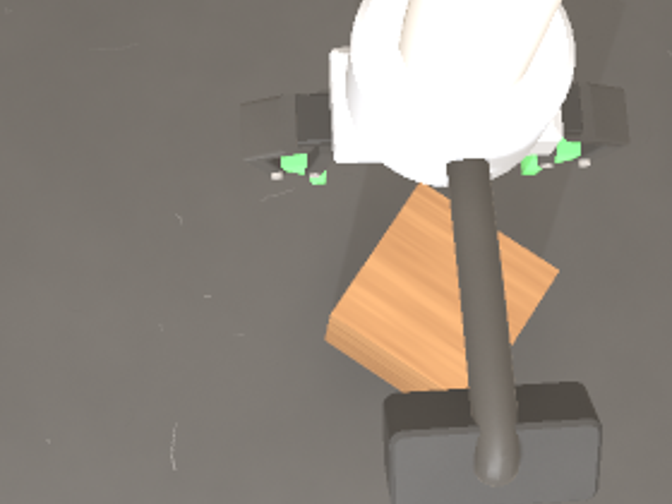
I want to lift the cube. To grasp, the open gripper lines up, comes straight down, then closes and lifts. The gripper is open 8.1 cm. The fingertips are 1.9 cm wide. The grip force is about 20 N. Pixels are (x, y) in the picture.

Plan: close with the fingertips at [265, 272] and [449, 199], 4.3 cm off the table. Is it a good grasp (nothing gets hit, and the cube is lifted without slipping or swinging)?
No.
